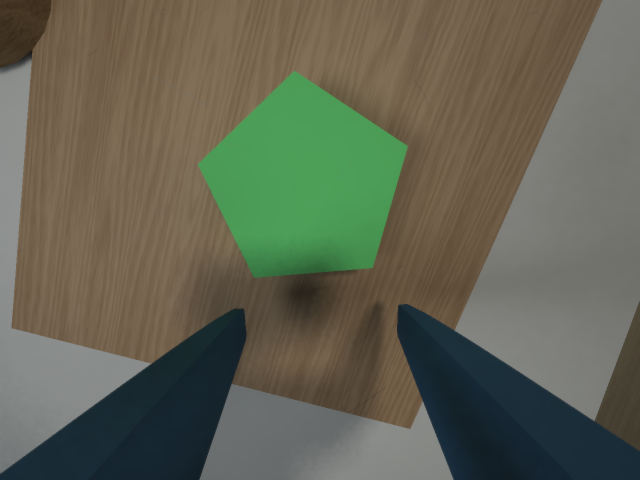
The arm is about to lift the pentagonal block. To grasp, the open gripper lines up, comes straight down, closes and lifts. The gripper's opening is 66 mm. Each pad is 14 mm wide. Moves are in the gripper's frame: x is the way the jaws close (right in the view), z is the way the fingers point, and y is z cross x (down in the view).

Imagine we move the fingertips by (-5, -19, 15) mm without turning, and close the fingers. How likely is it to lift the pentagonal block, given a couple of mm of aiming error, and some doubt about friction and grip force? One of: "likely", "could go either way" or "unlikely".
likely

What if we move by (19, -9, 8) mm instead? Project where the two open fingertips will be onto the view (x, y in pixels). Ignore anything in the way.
(291, 295) and (435, 291)

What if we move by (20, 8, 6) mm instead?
(292, 331) and (435, 327)

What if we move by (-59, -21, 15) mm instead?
(124, 269) and (264, 266)

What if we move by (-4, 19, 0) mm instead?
(239, 362) and (385, 358)
